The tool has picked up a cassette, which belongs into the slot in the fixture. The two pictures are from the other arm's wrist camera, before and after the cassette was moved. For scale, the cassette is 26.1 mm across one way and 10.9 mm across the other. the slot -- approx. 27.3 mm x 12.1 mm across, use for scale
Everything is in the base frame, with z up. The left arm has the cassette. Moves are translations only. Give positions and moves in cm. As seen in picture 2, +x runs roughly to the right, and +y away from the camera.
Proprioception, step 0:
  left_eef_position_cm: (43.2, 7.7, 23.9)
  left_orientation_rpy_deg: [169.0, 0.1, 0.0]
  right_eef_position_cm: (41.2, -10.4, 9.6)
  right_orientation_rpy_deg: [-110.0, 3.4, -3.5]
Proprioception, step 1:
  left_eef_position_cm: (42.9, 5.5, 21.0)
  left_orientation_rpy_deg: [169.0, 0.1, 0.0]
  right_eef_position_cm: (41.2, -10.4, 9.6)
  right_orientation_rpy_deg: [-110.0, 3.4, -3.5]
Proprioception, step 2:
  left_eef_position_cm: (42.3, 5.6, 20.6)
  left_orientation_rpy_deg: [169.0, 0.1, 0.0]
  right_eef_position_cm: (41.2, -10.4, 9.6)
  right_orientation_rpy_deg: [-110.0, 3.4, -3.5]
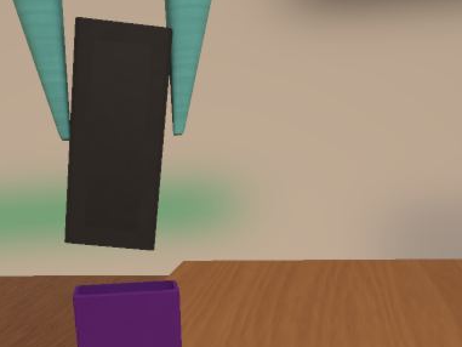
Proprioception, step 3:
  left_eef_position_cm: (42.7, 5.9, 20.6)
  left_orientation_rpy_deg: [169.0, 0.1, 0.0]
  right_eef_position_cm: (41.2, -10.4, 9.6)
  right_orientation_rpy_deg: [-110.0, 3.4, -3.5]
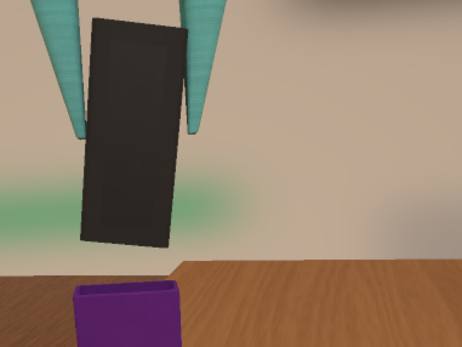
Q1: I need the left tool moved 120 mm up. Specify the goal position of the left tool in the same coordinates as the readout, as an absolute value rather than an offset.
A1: (42.7, 5.9, 32.6)
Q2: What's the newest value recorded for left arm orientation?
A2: [169.0, 0.1, 0.0]
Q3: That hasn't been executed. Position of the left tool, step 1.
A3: (42.9, 5.5, 21.0)
